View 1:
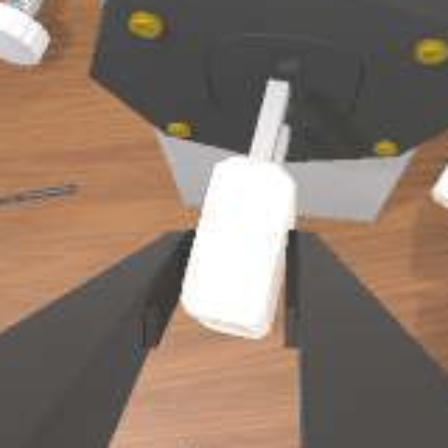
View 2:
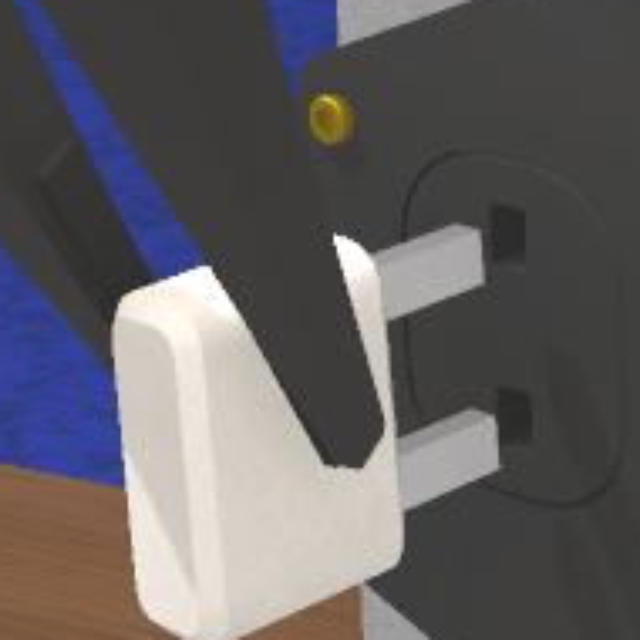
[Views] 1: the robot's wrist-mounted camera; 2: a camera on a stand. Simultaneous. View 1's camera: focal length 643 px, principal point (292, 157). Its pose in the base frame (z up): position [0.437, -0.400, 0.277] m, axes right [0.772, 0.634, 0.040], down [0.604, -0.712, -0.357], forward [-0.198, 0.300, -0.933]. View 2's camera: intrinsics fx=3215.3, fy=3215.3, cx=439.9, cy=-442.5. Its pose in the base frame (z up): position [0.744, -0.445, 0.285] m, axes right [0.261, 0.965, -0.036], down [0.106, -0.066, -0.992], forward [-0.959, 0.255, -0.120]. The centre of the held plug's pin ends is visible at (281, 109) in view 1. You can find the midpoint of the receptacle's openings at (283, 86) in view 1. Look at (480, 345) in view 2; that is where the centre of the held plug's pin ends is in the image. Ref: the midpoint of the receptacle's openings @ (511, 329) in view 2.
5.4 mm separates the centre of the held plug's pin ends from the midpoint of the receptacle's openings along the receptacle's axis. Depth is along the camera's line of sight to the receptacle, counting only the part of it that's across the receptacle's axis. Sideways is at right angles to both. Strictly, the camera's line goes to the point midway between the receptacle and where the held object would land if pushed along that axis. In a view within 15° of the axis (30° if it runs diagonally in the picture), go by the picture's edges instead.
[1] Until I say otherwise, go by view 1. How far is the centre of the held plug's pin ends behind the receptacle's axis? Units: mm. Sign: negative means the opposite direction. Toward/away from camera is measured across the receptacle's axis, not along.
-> +0.2

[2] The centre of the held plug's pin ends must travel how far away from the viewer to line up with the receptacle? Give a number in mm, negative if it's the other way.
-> -0.2

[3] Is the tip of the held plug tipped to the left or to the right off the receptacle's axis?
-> right

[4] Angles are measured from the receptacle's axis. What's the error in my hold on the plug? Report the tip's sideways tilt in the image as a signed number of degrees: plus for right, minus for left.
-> 7.7°

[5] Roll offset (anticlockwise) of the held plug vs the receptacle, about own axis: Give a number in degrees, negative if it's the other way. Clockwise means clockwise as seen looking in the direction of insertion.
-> +2.3

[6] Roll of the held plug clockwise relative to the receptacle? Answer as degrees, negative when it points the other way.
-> -2.3

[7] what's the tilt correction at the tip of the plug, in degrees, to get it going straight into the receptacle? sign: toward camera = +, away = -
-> -1.8°
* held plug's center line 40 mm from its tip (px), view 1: (235, 292)
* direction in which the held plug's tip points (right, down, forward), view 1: [0.22, -0.92, 0.33]
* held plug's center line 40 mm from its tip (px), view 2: (206, 456)
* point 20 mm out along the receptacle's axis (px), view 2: (398, 382)
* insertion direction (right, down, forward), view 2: [0.64, -0.11, 0.76]
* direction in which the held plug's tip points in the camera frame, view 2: [0.74, -0.13, 0.66]
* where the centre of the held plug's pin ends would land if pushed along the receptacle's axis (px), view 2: (510, 330)
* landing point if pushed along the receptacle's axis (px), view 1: (283, 86)

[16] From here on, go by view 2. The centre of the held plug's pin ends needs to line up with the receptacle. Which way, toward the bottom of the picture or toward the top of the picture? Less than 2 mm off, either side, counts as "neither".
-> neither
